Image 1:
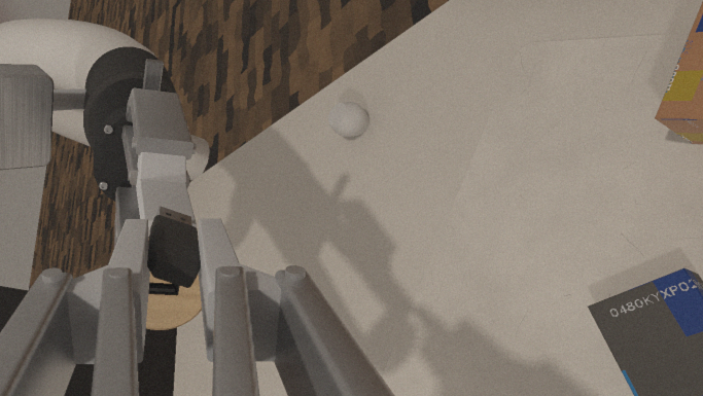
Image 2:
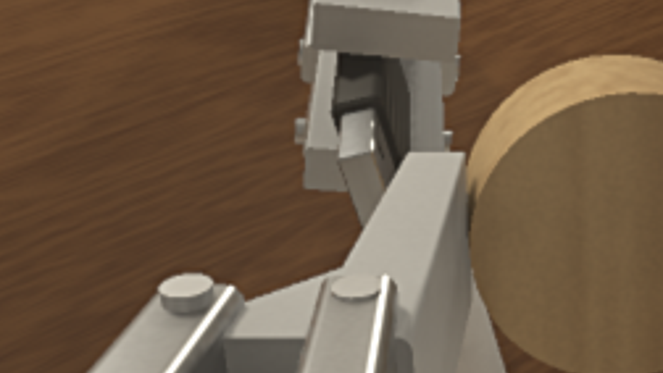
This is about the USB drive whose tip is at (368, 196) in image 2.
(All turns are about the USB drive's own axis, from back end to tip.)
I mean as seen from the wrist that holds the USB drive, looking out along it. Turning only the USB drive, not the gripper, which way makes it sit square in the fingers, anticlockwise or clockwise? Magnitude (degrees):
anticlockwise, 20 deg
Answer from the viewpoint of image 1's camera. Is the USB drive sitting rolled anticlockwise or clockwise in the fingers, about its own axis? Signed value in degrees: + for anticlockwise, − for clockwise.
-20
